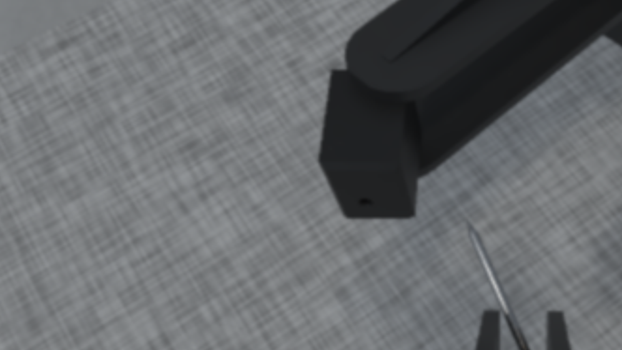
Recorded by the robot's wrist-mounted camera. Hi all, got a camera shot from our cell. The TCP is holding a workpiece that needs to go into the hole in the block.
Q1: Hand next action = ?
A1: Tilt the workpiece's rear end 27.0° to the left and 13.1° toward the viewer, pivoting on its tip. Shift the workpiece 24.6 mm to the left and 5.2 mm toward the viewer. Then push it straight in.
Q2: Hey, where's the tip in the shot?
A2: [467, 220]
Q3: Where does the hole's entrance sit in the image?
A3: [365, 202]
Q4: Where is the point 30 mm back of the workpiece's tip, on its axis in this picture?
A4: [517, 333]
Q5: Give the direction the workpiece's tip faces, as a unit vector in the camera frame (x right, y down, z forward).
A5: [-0.41, -0.90, 0.15]
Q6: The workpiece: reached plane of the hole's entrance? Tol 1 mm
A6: Yes
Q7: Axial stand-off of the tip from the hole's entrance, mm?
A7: 0.2 mm
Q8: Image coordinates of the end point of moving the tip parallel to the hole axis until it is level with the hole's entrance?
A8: [467, 219]
